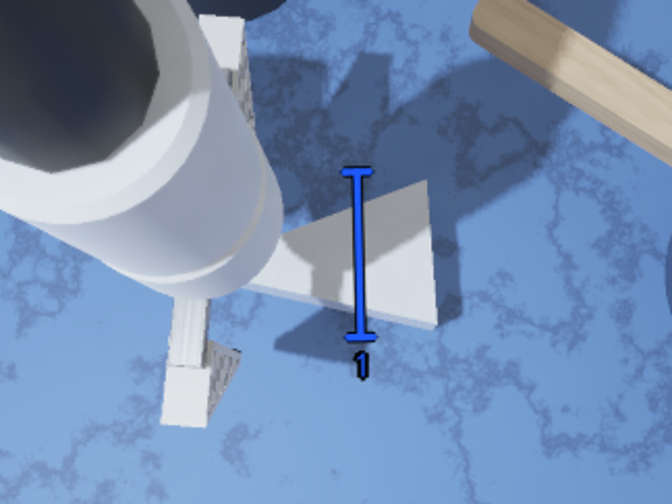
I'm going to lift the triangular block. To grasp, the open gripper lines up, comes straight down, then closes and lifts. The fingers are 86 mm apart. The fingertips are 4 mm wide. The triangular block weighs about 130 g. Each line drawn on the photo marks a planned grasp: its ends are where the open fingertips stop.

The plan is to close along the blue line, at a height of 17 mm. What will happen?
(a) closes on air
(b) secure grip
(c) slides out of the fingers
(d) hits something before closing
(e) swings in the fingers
b
